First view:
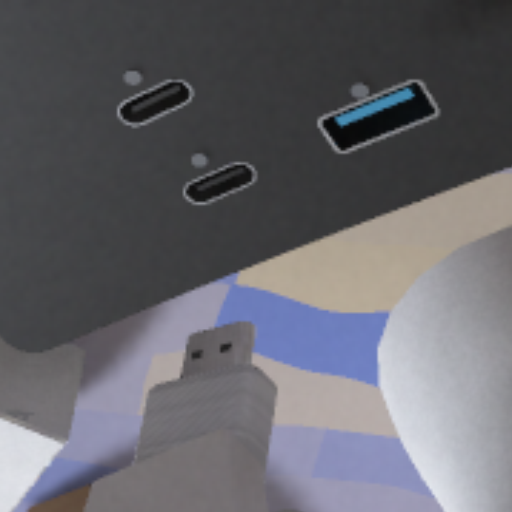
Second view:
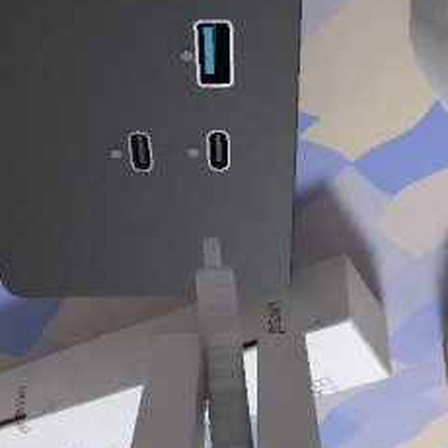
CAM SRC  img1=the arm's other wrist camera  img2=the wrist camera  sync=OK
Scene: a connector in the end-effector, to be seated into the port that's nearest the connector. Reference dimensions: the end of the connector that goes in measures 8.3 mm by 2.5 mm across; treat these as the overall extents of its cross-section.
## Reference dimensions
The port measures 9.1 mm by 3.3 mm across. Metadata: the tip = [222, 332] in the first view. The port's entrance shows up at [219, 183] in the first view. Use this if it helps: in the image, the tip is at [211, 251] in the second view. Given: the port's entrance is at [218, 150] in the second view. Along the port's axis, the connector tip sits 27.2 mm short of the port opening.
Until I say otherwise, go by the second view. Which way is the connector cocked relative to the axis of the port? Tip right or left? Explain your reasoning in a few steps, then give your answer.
Tip at [211, 251]
30 mm back along its center line: [229, 426]
If it were straight, that would be at [205, 413]
The difference has a component of 25.3 px right
At about 7.13 px/mm, that's 25.3 / 7.13 = 3.5 mm
Its back end leans asin(3.5 / 30) = 7° that way, so its tip points left
Answer: left
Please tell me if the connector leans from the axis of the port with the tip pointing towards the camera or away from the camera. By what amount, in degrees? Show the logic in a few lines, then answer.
If it were straight, the connector would be seen about 48° from end-on
It's seen about 56° from end-on
Its back end leans 56 - 48 = 8° away from the camera, so its tip points towards the camera
Answer: towards, 8 deg
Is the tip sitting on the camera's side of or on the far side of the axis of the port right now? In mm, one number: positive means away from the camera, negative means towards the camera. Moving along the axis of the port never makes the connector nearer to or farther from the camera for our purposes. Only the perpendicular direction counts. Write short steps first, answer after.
The second view: tip at [211, 251], port at [218, 150]
The first view: tip at [222, 332], port at [219, 183]
Let g be the gap along the axis, d the offset away from the second view's camera, and s the offset to the right in the second view
s ≈ -0.4 mm
In the second view it looks 15.8 mm out along the axis: 0.67 g + 0.75 d = 15.8
In the first view it looks 2.3 mm across the axis (right is positive): -0.83 d + 0.56 s = 2.3
Solving: g = 27.0 mm, d = -3.0 mm
Answer: -3.0
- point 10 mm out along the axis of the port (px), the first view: [212, 237]
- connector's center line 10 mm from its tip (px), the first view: [208, 411]
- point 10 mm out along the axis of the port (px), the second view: [216, 189]
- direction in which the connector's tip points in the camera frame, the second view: [-0.11, -0.91, 0.40]
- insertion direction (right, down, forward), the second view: [0.00, -0.85, 0.53]
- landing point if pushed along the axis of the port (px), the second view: [217, 137]
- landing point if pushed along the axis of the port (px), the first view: [240, 173]
